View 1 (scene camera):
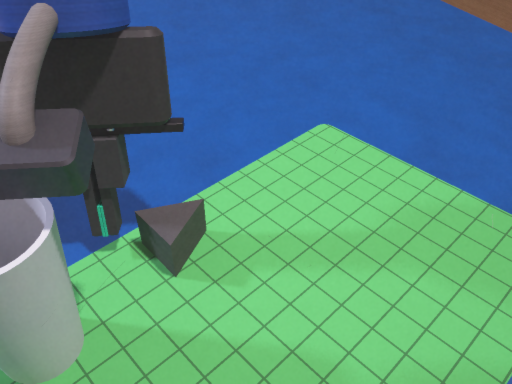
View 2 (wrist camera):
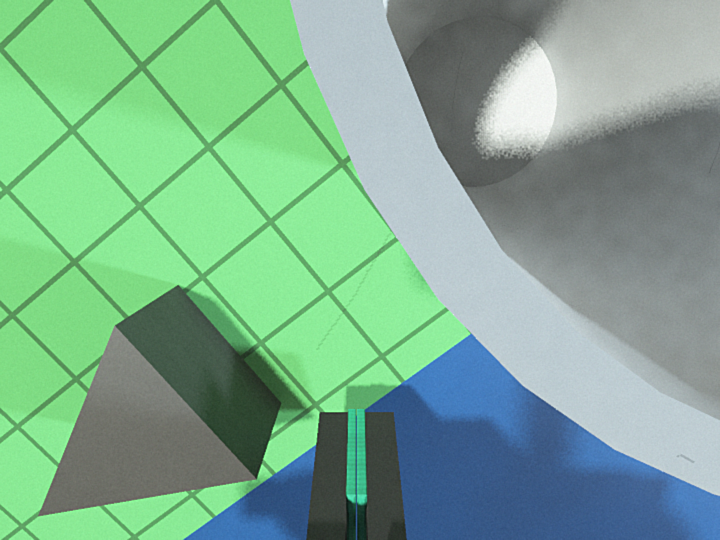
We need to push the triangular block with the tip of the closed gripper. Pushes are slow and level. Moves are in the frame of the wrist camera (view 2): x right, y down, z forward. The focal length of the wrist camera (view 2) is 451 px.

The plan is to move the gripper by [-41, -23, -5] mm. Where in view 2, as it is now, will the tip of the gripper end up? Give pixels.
[190, 348]

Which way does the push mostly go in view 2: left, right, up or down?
left

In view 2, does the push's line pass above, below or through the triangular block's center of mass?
Above it

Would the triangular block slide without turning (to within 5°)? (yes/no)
no
